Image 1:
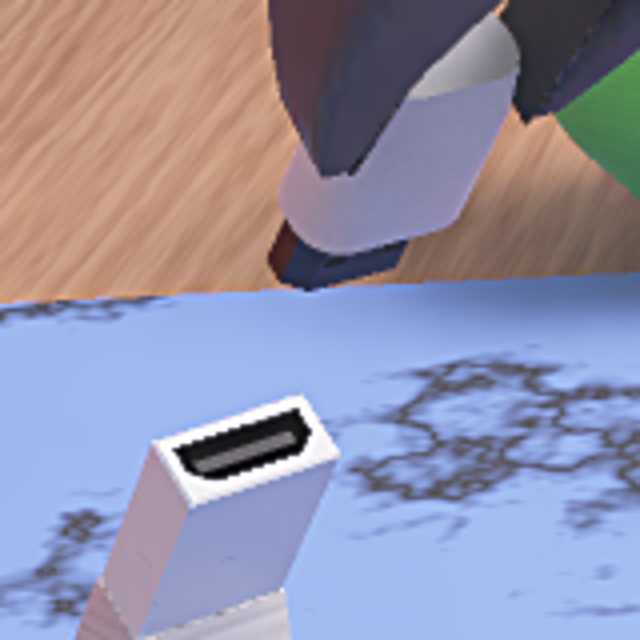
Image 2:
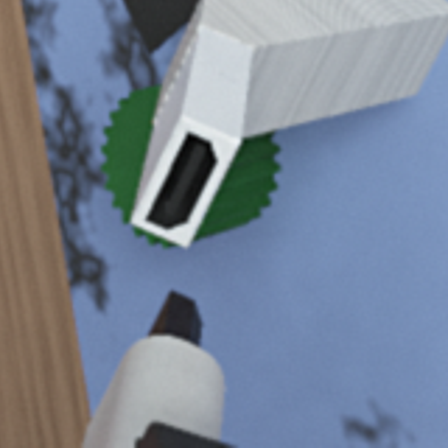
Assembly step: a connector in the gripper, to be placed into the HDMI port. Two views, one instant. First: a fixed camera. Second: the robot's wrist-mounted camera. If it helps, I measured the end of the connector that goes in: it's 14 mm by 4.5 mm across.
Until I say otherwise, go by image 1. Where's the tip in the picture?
(339, 263)
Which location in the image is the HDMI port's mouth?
(247, 447)
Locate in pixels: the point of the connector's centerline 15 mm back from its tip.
(387, 161)
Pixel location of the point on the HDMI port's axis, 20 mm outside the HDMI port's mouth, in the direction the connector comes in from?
(295, 328)
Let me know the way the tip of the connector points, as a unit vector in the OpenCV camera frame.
[-0.25, 0.55, 0.80]
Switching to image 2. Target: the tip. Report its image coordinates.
(164, 348)
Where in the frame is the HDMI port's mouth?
(184, 184)
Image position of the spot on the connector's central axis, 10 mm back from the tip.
(153, 417)
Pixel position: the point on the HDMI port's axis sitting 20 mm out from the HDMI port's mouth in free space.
(164, 286)
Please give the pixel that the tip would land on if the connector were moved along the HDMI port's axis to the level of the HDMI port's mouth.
(194, 180)
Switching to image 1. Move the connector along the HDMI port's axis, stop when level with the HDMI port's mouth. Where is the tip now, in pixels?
(261, 451)
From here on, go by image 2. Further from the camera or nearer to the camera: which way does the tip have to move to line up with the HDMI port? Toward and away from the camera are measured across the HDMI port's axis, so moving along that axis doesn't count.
further
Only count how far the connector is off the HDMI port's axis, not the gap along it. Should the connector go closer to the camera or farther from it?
Farther
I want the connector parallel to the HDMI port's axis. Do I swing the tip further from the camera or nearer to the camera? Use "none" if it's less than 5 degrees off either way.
none
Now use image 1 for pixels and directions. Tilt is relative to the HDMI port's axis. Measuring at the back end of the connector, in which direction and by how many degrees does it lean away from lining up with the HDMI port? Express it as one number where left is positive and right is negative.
-1.7°
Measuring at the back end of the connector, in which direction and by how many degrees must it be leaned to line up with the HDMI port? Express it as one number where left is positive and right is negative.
+1.7°
